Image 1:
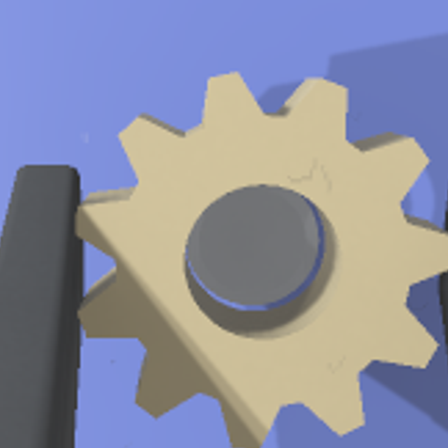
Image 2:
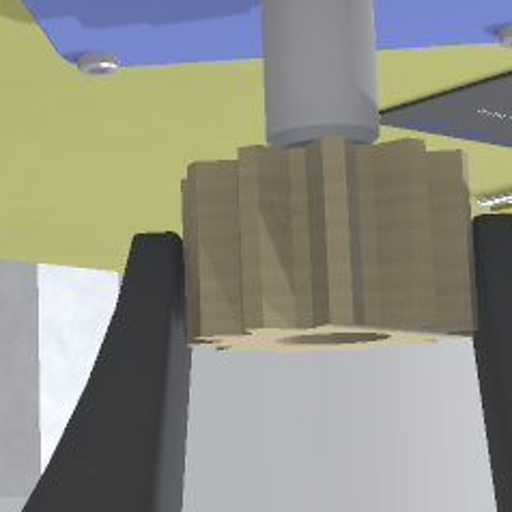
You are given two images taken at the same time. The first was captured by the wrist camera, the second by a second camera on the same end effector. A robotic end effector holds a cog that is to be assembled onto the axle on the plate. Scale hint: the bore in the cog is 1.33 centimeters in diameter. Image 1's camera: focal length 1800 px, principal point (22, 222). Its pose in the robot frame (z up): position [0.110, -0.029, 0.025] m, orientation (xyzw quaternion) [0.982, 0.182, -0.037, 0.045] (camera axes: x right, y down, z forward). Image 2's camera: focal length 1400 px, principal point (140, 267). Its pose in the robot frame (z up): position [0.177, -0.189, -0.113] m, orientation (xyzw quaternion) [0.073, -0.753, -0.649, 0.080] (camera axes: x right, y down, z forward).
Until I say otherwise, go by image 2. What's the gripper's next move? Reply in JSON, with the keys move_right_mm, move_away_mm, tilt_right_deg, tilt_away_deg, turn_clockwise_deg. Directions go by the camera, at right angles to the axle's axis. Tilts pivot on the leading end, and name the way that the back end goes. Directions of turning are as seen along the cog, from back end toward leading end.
{"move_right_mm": 0.1, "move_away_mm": -0.1, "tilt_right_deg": 0, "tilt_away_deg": 0, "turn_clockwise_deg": 0}
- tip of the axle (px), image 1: (252, 241)
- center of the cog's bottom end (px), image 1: (254, 242)
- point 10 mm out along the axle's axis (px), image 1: (256, 250)
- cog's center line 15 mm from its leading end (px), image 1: (260, 257)
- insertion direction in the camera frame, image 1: [0.09, -0.08, 0.99]
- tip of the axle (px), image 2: (323, 149)
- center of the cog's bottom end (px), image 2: (323, 170)
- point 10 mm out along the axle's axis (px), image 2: (327, 235)
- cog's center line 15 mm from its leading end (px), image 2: (329, 301)
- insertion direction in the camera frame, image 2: [-0.03, -0.99, 0.15]
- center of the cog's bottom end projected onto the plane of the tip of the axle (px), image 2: (322, 149)
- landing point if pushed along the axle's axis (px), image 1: (253, 240)
